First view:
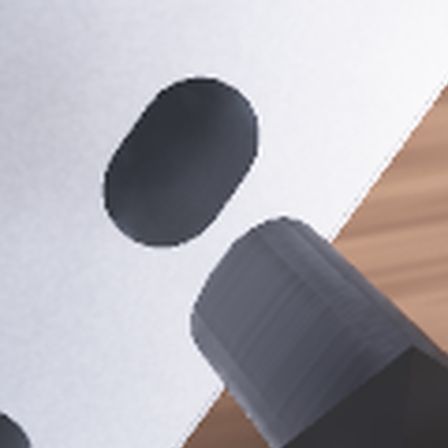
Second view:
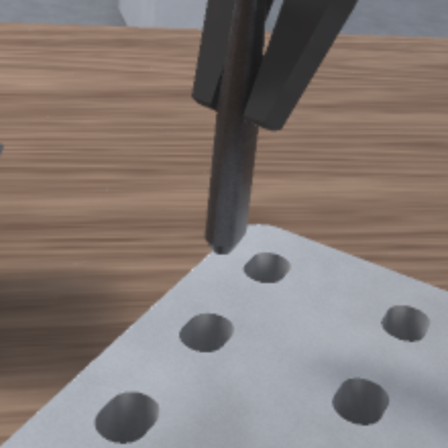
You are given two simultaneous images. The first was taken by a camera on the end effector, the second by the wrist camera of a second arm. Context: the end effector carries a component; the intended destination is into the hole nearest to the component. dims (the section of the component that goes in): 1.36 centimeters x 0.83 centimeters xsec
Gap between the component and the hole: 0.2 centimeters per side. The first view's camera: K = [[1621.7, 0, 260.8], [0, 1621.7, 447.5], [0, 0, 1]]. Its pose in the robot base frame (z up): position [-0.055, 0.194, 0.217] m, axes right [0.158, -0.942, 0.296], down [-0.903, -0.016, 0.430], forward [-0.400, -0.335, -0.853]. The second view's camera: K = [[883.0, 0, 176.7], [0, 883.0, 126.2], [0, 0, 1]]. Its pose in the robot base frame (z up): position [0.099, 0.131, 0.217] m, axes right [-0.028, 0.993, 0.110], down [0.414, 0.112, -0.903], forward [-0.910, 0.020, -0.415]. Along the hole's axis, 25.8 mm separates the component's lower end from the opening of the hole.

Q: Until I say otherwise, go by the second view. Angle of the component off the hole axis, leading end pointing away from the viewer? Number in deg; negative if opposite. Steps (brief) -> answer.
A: If it were straight, the component would be seen about 58° from end-on
It's seen about 59° from end-on
Its rear end leans 59 - 58 = 1° away from the viewer, so its leading end points toward the viewer
Answer: -1
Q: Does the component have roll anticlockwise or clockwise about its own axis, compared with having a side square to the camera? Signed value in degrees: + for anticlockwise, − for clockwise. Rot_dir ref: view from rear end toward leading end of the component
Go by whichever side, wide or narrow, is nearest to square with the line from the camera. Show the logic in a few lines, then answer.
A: Across its leading end, its midline runs from (215, 244) to (232, 250)
Square to the camera, that would run from (214, 246) to (233, 248)
So it's rolled about 25° clockwise
Answer: -25
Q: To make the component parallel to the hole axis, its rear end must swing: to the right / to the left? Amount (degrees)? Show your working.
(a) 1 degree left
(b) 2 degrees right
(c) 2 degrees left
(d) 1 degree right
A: Leading end at (224, 247)
50 mm back along its center line: (243, 64)
If it were straight, that would be at (252, 67)
The difference has a component of 8.8 px to the left
At about 4.26 px/mm, that's 8.8 / 4.26 = 2.1 mm
Its rear end leans asin(2.1 / 50) = 2° that way, so its leading end points to the right
Answer: b
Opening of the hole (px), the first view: (181, 164)
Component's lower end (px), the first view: (242, 274)
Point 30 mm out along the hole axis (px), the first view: (276, 269)
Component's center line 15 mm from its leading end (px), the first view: (306, 346)
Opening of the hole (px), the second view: (206, 332)
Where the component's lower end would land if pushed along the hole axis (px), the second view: (211, 327)
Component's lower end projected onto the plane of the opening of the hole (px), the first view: (166, 184)
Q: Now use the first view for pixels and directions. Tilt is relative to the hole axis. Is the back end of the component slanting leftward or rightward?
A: It slants rightward.
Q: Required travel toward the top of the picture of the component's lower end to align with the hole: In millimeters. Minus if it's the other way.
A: 1.8
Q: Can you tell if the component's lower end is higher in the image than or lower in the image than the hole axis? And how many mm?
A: 1.8 mm lower
